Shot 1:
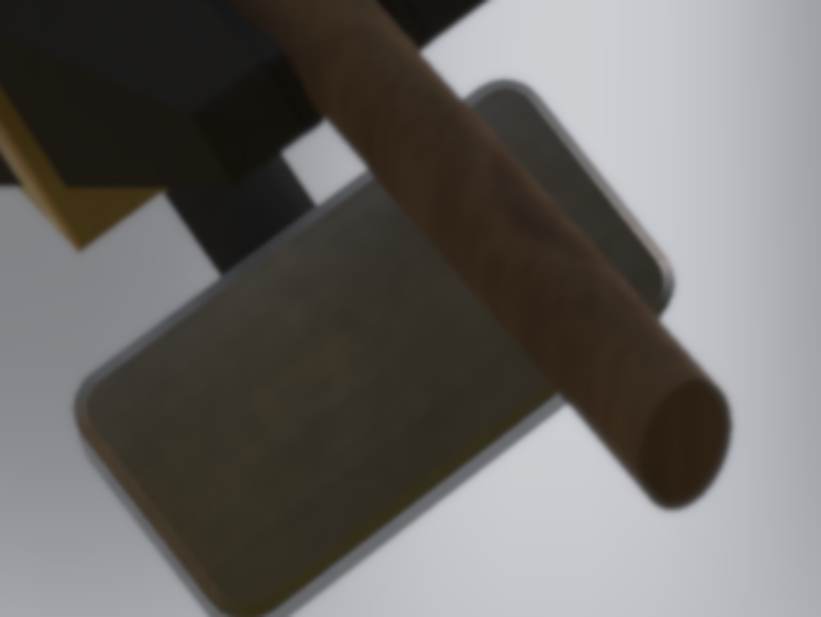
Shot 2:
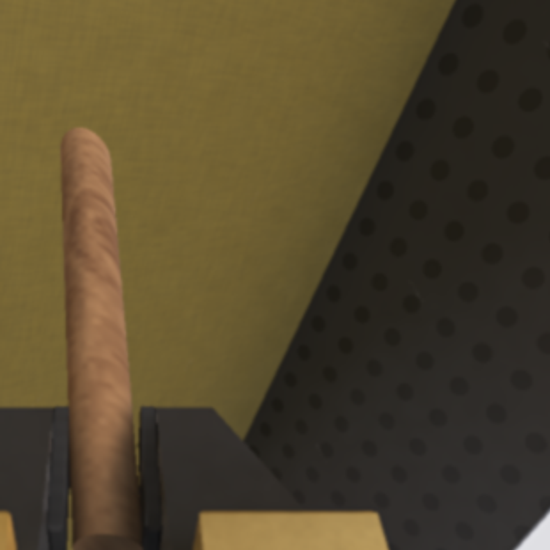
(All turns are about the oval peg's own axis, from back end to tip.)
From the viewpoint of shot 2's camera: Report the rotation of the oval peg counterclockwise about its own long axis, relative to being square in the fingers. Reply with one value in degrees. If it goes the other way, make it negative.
17
